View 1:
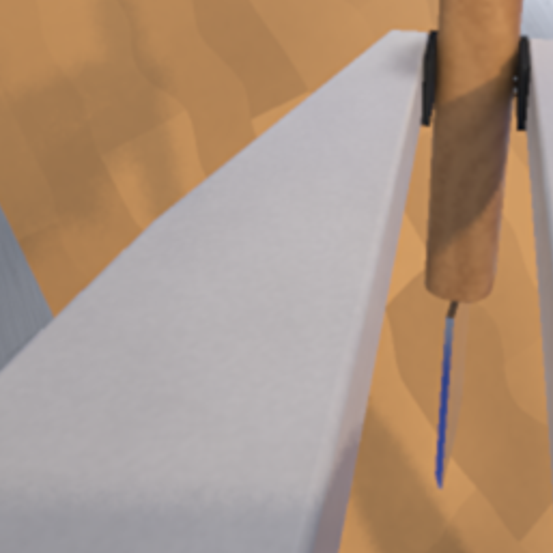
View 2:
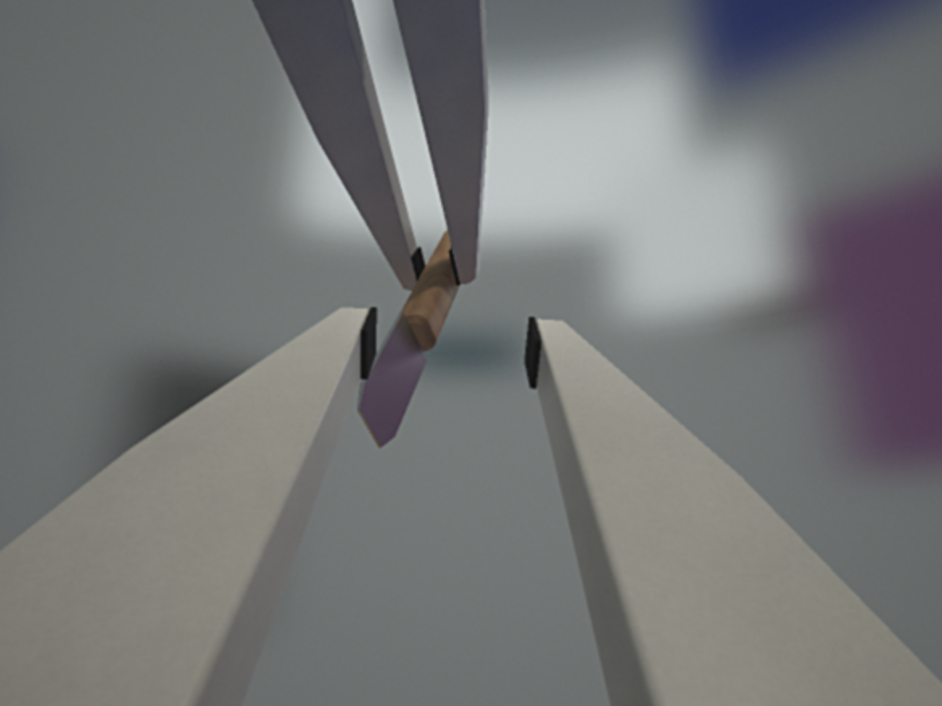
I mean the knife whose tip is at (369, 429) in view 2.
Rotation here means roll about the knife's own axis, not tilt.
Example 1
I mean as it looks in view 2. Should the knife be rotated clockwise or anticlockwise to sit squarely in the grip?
clockwise
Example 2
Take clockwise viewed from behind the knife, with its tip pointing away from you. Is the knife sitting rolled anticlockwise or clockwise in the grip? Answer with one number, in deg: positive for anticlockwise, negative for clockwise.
-9.1
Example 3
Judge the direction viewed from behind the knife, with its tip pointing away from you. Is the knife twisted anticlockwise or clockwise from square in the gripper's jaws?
clockwise
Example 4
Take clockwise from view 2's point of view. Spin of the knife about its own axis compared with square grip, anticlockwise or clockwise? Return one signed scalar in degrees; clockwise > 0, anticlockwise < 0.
-9.1
